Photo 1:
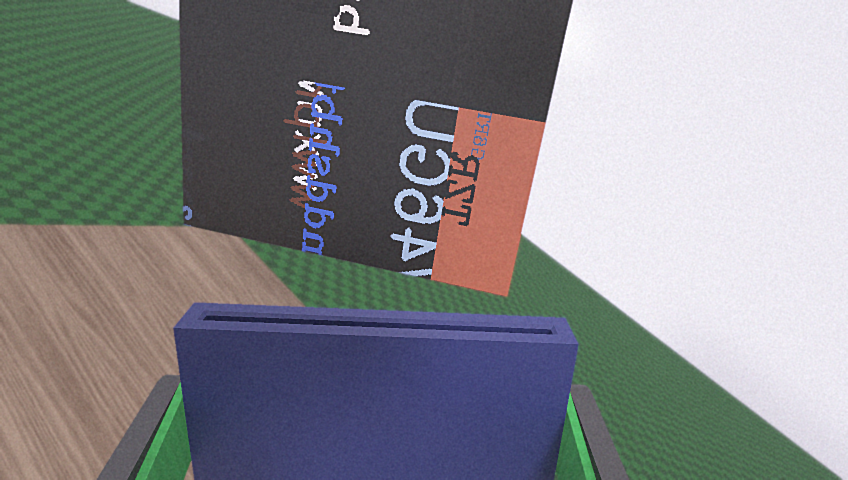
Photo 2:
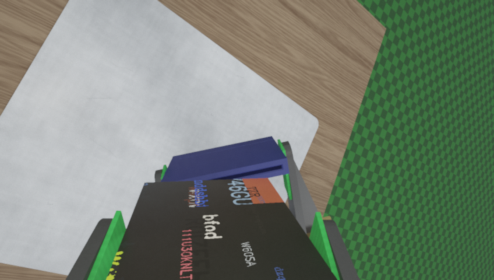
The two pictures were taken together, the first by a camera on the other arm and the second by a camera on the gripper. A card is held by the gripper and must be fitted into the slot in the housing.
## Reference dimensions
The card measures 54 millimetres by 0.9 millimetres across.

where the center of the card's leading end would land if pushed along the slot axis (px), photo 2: (208, 173)
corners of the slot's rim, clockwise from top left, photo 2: (168, 189), (280, 165), (281, 169), (169, 192)
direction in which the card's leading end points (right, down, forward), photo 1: [-0.14, 0.92, 0.36]
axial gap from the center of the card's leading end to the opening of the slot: 8.8 mm
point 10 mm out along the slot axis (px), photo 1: (381, 264)
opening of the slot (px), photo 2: (225, 179)
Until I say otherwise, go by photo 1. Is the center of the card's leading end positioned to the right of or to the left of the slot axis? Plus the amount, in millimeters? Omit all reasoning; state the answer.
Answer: left, 6.5 mm
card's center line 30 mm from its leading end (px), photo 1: (357, 62)
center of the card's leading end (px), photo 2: (208, 180)
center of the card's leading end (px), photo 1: (338, 258)
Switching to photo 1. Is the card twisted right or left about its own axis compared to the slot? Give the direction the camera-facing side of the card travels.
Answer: left
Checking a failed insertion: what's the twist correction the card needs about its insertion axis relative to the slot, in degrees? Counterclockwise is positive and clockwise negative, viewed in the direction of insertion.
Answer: 12°
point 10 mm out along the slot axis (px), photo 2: (225, 187)
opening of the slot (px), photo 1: (379, 322)
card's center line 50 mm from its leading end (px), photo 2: (217, 242)
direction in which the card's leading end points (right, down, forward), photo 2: [-0.17, -0.23, 0.96]
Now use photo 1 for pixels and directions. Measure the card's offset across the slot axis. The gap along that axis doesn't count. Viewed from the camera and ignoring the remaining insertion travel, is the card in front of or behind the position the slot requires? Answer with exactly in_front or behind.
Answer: behind
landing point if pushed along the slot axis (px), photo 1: (339, 307)
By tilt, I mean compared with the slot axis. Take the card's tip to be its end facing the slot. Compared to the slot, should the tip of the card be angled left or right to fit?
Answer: Right.
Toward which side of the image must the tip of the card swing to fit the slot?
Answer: Right
